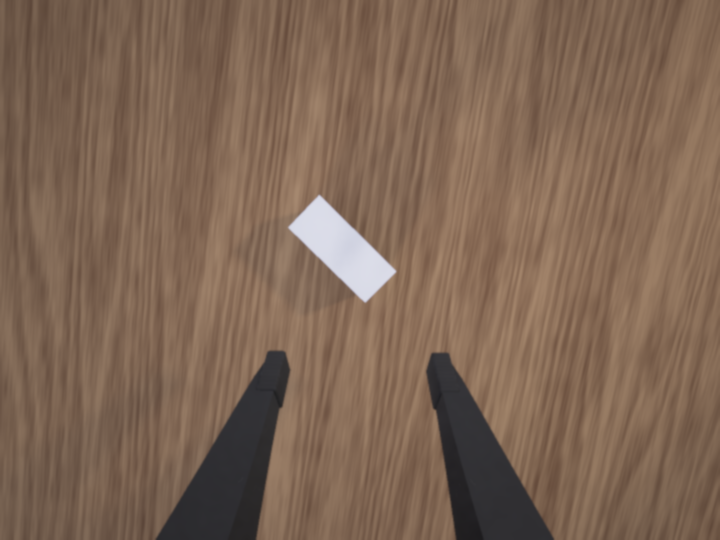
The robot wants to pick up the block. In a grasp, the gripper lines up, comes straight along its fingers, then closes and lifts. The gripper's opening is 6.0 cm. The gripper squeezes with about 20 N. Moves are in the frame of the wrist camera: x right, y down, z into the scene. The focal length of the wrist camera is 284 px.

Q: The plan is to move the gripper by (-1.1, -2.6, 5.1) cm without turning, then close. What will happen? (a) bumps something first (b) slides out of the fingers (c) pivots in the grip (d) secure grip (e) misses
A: b

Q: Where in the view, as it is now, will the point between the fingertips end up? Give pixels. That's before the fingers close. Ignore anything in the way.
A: (340, 292)
